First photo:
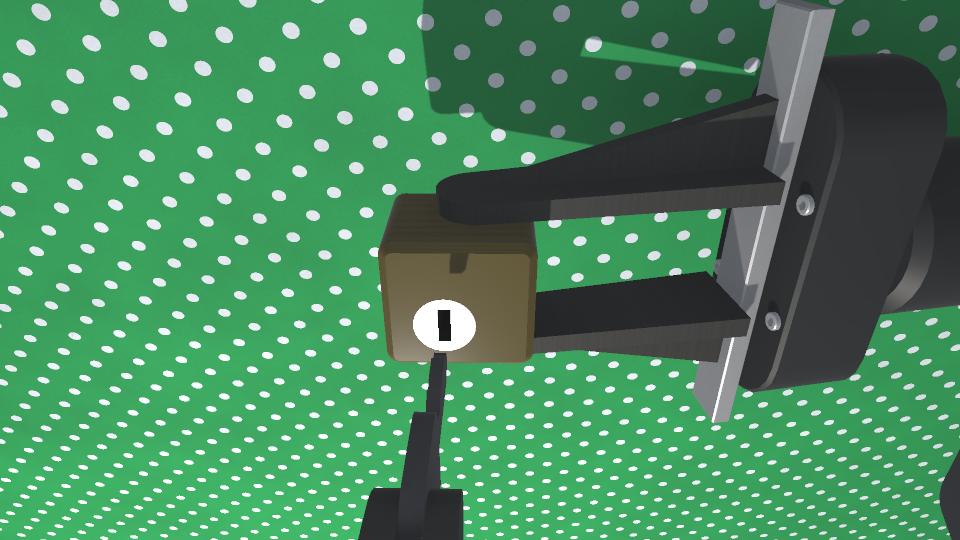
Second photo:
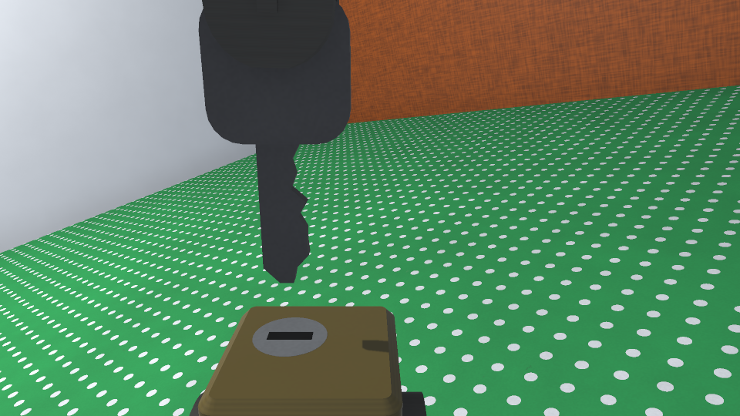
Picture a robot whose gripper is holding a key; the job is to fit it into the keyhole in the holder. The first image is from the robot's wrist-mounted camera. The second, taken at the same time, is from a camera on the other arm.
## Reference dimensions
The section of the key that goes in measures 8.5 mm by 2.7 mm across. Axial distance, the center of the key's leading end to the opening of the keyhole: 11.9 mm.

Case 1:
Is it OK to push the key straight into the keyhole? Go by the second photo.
Yes. It's lined up and straight, so push it straight in.
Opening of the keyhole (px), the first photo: [444, 325]
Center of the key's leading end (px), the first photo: [440, 357]
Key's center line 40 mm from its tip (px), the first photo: [421, 511]
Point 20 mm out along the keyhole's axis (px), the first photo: [437, 382]
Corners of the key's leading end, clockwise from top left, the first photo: [434, 352], [446, 352], [446, 362], [434, 362]
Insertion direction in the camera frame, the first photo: [0.02, -0.51, 0.86]
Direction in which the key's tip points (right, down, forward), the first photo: [0.03, -0.51, 0.86]
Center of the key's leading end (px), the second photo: [288, 280]
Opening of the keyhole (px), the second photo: [290, 335]
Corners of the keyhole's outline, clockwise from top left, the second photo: [269, 331], [313, 331], [311, 339], [266, 339]
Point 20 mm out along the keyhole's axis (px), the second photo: [285, 239]
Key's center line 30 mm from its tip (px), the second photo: [280, 120]
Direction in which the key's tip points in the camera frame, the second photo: [0.00, 0.96, 0.27]
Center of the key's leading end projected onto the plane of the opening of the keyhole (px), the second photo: [290, 335]
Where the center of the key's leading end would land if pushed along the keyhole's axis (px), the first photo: [444, 325]
